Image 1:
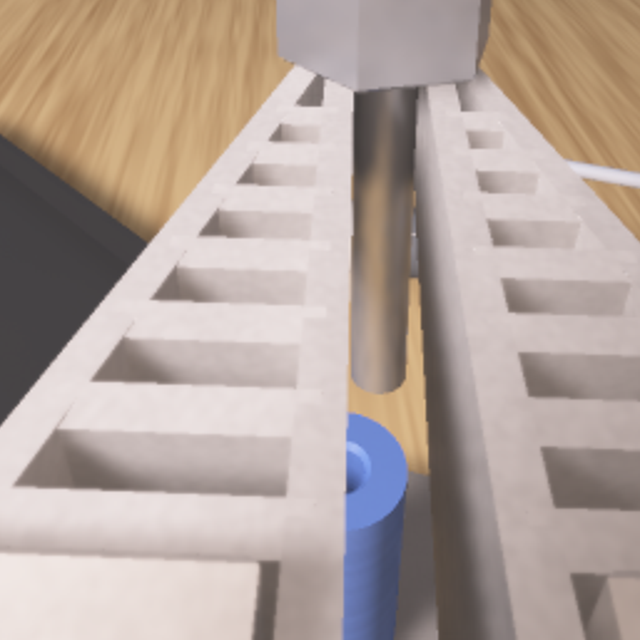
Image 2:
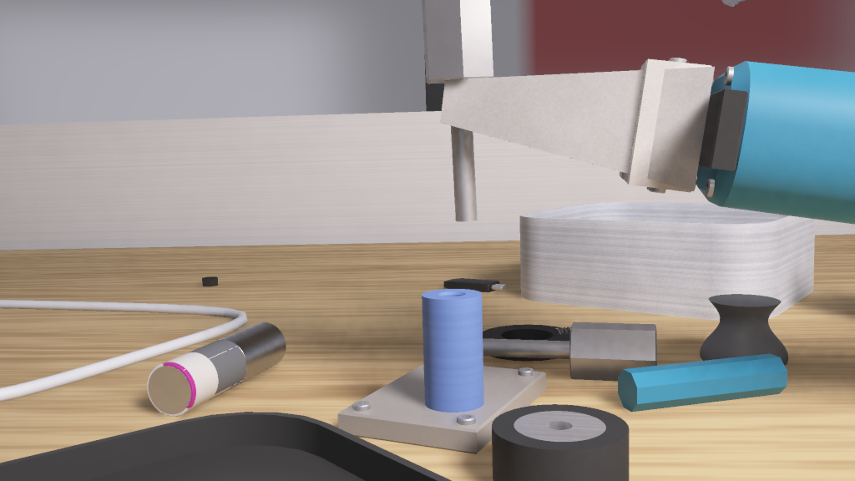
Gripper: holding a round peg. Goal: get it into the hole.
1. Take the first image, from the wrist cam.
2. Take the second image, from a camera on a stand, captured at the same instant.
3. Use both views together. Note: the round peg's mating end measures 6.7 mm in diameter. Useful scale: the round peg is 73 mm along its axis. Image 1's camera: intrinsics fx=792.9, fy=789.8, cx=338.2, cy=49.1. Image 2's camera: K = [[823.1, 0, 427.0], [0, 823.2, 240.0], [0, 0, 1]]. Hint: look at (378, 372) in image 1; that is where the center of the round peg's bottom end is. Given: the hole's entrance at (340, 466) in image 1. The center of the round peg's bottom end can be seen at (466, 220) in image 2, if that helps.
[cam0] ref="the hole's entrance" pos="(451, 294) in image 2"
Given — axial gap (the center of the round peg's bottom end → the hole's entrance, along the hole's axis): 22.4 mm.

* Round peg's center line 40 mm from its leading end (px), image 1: (385, 72)
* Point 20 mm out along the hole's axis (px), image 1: (343, 357)
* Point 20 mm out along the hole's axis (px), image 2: (450, 229)
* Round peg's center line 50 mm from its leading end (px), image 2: (458, 55)
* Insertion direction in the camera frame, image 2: [0.03, 0.99, 0.11]
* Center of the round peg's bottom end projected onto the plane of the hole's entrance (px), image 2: (468, 291)
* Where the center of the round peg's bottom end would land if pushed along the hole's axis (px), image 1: (371, 498)
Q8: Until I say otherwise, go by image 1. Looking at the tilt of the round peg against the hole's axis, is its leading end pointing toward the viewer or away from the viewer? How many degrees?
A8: Toward, 1°
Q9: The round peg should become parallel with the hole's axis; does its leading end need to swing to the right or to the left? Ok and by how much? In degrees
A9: Left, 1°
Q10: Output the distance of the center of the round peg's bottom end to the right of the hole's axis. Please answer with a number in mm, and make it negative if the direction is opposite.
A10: 4.4
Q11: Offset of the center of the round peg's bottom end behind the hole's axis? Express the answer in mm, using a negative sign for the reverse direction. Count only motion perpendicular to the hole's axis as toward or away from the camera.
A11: -4.4
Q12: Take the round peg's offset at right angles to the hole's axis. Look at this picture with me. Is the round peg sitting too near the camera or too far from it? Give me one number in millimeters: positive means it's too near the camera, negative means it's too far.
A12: +4.4 mm
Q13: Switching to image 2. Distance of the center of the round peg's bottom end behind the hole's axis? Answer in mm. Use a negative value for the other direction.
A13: 3.5
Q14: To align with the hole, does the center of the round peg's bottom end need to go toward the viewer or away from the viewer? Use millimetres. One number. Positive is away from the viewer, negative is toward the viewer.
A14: -3.5
